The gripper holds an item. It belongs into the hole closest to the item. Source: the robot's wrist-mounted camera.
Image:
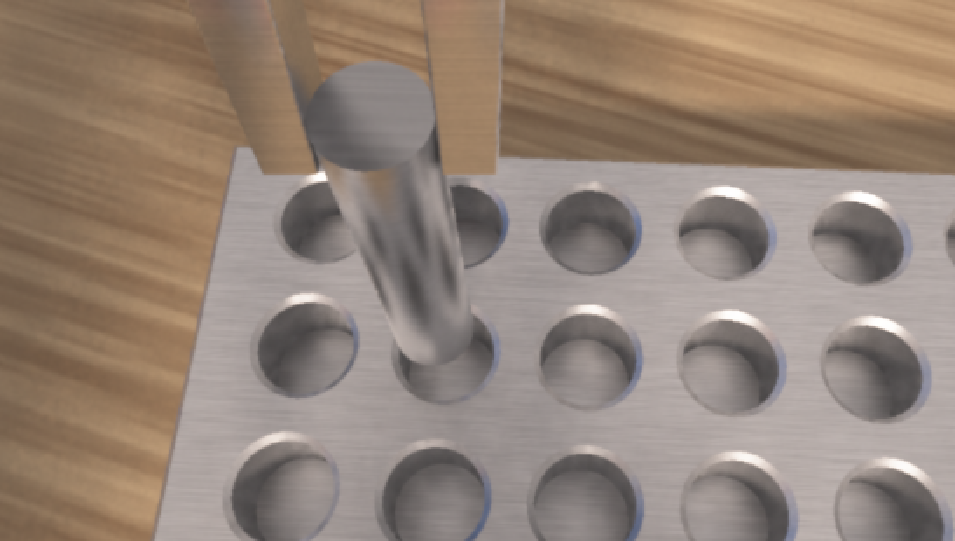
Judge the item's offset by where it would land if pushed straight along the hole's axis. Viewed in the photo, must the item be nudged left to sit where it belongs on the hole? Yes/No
No

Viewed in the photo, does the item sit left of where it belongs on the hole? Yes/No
Yes

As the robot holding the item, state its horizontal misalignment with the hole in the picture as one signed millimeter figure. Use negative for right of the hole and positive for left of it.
+0.9 mm

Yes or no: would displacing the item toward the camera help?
Yes

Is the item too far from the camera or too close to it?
Too far from the camera, by 1.7 mm.
